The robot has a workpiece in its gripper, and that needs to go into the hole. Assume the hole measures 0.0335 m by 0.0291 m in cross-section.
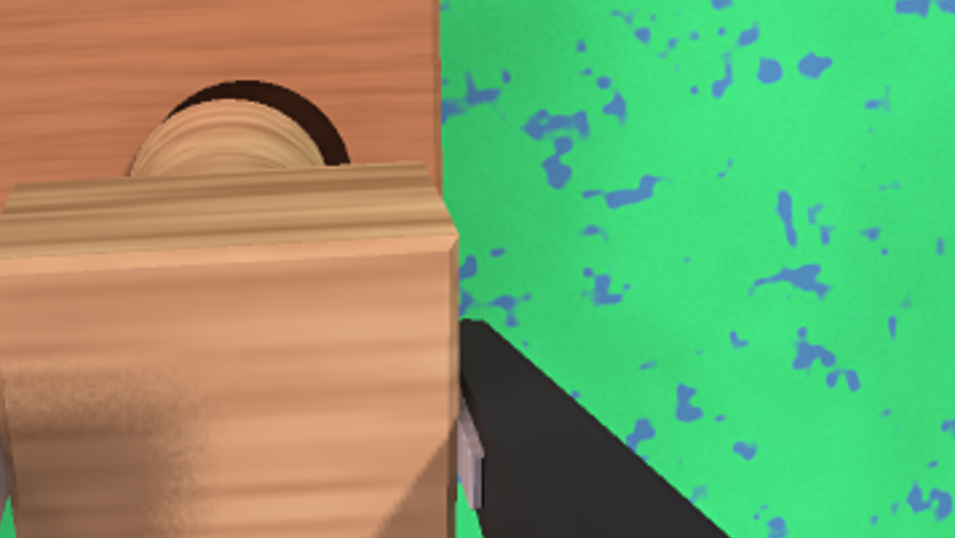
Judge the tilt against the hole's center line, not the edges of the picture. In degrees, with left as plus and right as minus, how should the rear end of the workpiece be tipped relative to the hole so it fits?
+6°
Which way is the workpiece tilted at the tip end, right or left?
Left
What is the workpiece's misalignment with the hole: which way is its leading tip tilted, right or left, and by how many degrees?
Left, 6 degrees
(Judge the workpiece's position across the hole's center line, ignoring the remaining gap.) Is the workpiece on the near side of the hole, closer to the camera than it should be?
No
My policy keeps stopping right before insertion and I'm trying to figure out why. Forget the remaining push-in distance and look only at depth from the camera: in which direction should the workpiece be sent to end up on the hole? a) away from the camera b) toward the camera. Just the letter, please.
b
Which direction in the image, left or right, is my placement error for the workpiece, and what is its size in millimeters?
Left, 1.7 mm
